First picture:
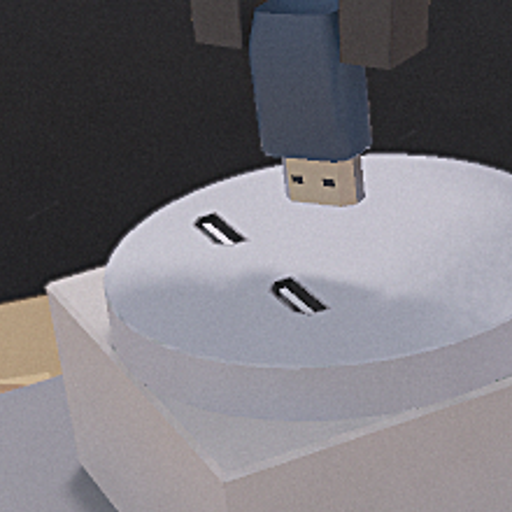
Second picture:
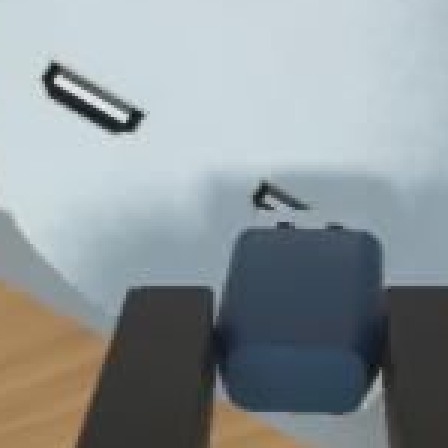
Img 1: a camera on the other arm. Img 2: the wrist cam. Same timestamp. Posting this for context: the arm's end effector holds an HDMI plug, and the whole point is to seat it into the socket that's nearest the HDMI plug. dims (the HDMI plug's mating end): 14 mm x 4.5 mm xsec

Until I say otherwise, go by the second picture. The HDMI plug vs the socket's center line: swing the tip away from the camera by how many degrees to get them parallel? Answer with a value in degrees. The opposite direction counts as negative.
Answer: -1

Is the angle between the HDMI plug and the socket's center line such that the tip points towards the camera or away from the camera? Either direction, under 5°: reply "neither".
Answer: neither

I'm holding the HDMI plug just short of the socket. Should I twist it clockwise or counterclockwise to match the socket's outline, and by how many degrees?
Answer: Clockwise, 33 degrees.

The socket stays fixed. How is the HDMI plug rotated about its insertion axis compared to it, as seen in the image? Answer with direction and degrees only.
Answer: counterclockwise 33 degrees

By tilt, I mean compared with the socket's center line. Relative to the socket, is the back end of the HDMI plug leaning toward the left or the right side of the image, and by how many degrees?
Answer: Toward the left side, 2 degrees

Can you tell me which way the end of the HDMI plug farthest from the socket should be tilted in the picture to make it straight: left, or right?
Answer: Right

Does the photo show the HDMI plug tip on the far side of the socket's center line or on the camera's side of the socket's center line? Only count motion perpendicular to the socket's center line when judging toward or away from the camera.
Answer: Camera's side
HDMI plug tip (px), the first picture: [322, 200]
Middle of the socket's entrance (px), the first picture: [295, 296]
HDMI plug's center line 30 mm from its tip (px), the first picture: [302, 23]
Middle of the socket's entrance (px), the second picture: [297, 220]
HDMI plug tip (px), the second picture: [311, 225]
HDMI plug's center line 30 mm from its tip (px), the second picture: [296, 364]
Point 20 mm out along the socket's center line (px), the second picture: [293, 301]
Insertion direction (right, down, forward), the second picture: [0.03, -0.35, 0.94]
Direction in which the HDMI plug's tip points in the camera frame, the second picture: [0.07, -0.32, 0.94]
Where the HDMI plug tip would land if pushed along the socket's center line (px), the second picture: [313, 170]
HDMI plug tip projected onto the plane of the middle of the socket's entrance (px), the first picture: [330, 279]

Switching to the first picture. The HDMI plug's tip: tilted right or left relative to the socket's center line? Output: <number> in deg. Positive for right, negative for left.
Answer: 1
